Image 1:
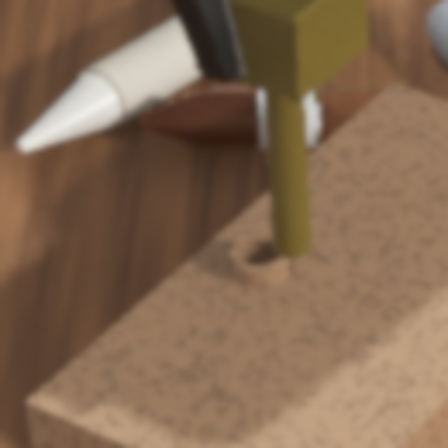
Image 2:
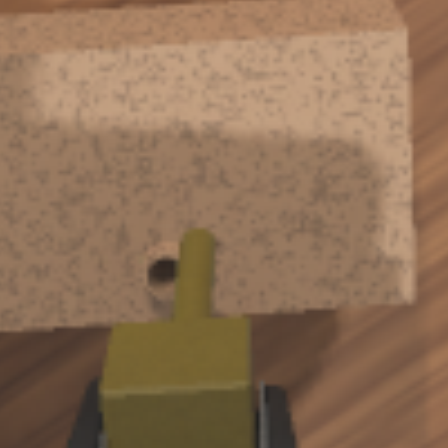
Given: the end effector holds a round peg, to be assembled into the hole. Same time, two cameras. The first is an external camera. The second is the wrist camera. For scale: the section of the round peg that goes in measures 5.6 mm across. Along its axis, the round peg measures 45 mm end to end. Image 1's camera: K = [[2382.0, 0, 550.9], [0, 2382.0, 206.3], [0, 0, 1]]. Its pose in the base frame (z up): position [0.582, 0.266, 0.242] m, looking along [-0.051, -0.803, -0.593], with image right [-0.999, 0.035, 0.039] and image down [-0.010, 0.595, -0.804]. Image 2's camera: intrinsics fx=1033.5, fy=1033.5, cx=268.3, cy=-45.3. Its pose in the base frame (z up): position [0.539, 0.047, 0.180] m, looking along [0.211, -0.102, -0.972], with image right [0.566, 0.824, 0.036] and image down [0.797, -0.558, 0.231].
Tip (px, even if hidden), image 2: [198, 241]
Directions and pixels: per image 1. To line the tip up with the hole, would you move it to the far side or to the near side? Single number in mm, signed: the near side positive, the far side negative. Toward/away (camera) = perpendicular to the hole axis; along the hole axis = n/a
-11
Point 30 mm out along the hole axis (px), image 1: [251, 82]
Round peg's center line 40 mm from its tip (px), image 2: [182, 423]
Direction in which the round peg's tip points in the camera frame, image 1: [-0.02, 0.82, 0.57]
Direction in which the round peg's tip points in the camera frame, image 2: [-0.02, -0.26, 0.96]
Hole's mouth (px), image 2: [166, 275]
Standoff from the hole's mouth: 8 mm
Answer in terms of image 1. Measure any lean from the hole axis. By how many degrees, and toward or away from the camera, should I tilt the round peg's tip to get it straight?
2 degrees, away from the camera.
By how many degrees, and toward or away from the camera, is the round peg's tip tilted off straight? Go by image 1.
2 degrees, toward the camera.
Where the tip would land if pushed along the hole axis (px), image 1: [294, 297]
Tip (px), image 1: [292, 250]
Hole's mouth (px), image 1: [259, 251]
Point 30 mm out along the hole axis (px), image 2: [153, 393]
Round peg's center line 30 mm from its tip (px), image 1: [283, 70]
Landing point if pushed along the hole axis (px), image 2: [199, 215]
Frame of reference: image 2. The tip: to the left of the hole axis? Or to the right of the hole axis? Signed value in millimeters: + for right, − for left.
+5
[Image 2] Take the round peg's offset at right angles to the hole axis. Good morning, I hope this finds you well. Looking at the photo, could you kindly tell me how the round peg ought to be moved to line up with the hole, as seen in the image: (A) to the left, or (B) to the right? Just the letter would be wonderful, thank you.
A
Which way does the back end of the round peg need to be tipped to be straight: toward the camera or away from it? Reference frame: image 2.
The back end needs to be tipped toward the camera.
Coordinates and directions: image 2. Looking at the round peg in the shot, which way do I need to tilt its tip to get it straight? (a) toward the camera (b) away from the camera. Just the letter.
b
